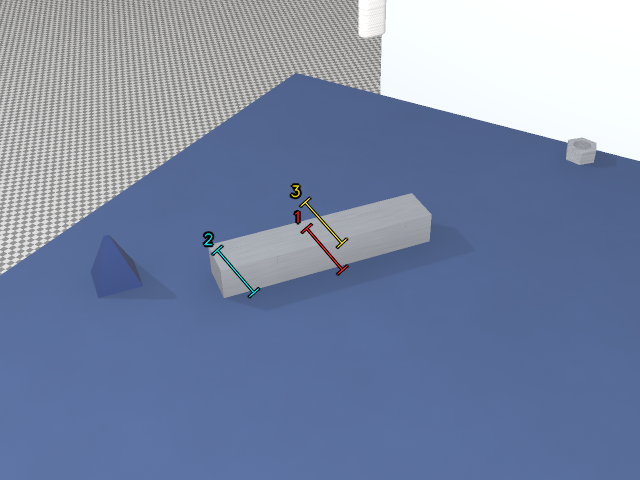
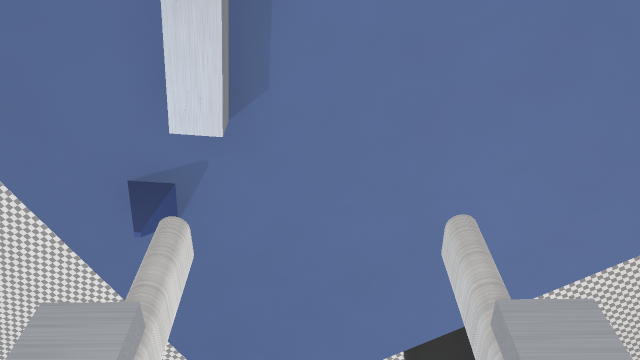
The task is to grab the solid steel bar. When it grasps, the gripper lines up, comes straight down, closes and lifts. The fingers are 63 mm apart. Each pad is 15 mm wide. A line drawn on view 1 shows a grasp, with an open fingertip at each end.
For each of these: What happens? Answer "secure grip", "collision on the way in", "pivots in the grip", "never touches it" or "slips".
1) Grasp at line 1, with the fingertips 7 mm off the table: secure grip
